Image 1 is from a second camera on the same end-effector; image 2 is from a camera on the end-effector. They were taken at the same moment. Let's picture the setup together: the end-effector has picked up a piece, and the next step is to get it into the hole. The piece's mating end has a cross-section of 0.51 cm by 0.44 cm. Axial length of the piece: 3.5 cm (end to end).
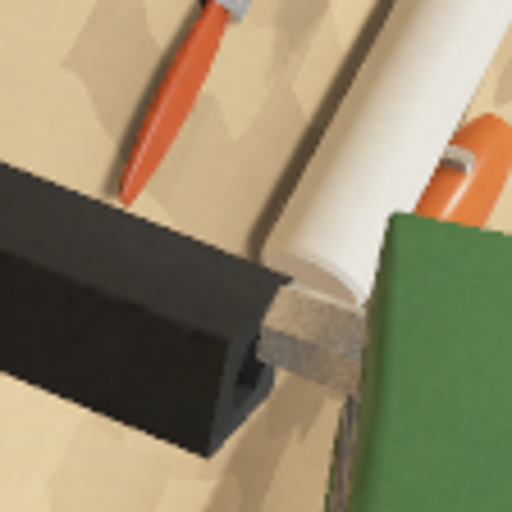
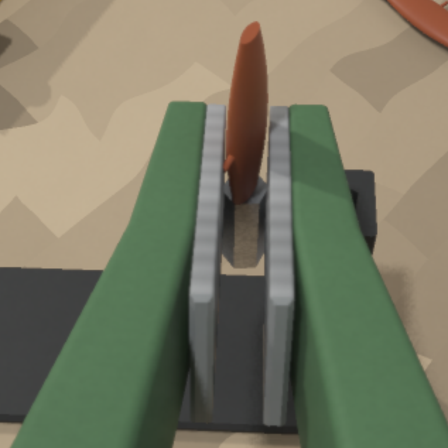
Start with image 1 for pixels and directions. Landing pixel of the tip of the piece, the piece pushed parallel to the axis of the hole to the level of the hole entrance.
(201, 290)
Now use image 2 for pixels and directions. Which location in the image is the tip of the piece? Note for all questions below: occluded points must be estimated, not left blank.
(243, 253)
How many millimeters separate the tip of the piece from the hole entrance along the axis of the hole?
4.6 mm
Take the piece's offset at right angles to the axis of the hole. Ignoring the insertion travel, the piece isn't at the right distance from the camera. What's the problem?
It's too close to the camera.
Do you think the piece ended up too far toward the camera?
Yes
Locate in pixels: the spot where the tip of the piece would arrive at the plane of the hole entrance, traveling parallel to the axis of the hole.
(242, 274)
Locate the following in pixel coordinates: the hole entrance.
(338, 201)
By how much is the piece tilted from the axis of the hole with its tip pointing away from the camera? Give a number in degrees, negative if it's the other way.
-2
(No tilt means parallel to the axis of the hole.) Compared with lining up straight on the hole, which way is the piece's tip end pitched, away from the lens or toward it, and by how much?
Toward the lens, 2°
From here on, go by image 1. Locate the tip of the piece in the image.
(274, 320)
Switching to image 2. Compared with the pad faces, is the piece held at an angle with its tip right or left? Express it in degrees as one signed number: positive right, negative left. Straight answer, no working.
0
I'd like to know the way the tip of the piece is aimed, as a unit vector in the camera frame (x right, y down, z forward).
[0.02, 0.60, 0.80]
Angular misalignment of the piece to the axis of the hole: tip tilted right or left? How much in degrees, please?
0 deg
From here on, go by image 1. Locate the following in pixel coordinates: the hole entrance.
(251, 368)
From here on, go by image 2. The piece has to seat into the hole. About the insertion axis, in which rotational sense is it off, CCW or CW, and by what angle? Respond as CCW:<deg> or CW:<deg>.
CW:24
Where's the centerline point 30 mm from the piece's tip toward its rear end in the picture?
(248, 68)
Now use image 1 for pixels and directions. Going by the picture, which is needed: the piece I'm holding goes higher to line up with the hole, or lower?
lower
